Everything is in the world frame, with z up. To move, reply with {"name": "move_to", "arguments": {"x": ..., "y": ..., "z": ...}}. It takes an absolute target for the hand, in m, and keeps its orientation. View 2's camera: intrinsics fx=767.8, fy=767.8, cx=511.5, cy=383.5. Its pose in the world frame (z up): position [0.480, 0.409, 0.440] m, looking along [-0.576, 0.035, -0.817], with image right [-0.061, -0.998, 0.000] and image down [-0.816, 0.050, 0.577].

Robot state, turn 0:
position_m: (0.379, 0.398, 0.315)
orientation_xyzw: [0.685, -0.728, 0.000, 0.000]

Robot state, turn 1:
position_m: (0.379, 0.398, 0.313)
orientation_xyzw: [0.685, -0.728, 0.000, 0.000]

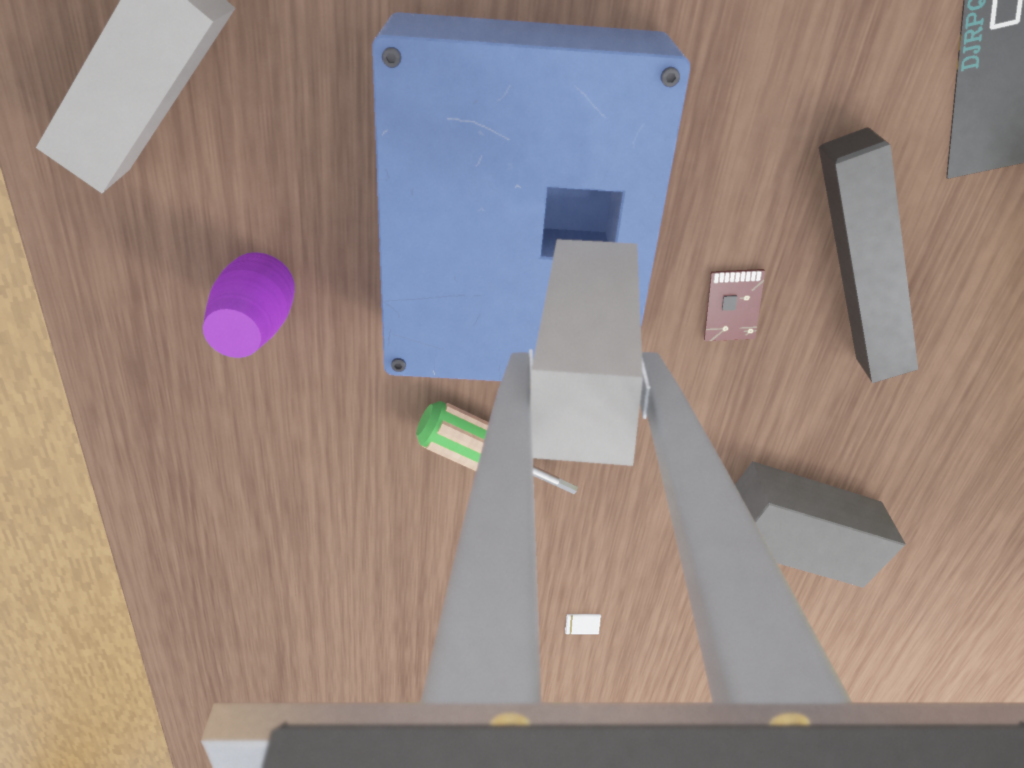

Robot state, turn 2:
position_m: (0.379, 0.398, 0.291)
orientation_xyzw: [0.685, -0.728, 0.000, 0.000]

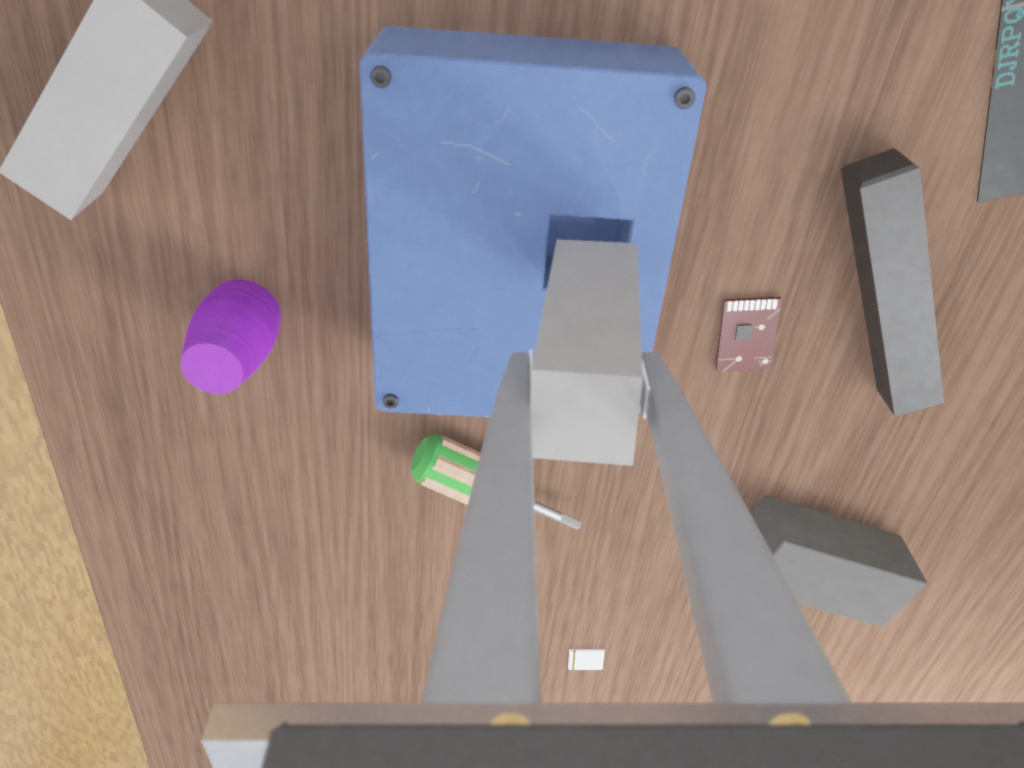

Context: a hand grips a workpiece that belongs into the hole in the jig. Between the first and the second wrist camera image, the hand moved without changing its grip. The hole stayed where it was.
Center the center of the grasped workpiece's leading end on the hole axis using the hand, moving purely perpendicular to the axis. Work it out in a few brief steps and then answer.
Now at (0.379, 0.398, 0.291)
Move by (0.002, 0.001, 0.000)
x: 0.379 + 0.002 = 0.381
y: 0.398 + 0.001 = 0.399
z: 0.291 + 0.000 = 0.291
=> {"name": "move_to", "arguments": {"x": 0.381, "y": 0.399, "z": 0.291}}
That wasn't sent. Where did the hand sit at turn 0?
(0.379, 0.398, 0.315)
